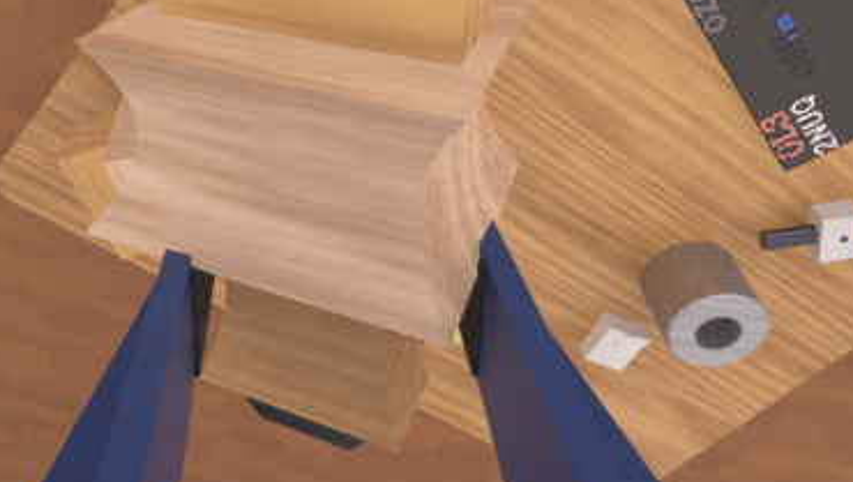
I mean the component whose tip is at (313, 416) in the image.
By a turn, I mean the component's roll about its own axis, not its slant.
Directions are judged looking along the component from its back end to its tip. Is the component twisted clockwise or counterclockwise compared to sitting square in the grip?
clockwise
